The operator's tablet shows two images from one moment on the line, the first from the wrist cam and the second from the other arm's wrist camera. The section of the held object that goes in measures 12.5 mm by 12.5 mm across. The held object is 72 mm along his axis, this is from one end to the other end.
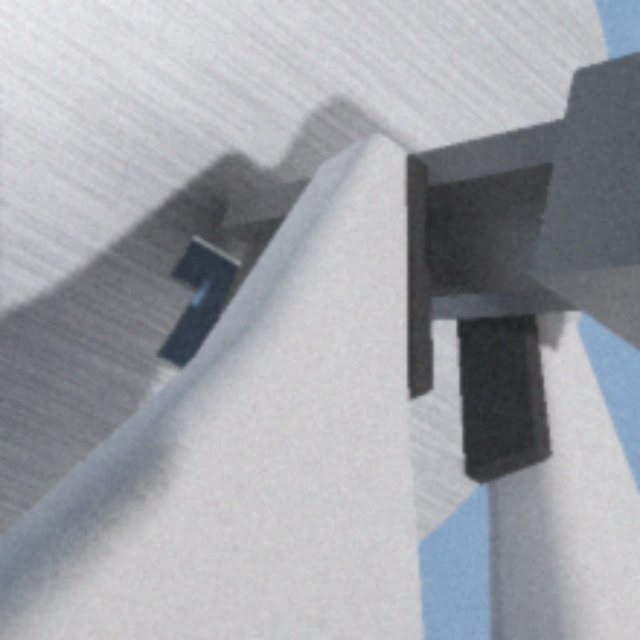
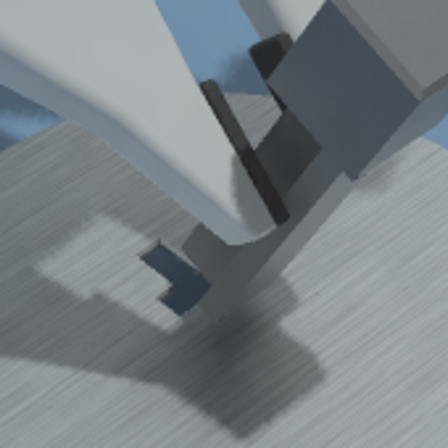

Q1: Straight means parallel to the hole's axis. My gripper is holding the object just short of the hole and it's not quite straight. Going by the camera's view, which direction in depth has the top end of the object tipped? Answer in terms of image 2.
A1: Toward the camera
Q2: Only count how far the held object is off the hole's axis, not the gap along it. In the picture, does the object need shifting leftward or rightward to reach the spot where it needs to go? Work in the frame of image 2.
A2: It needs shifting leftward.
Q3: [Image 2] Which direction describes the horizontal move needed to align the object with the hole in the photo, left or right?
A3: Left
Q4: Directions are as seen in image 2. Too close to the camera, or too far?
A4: Too close.
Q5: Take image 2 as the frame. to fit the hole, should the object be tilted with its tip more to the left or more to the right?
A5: right
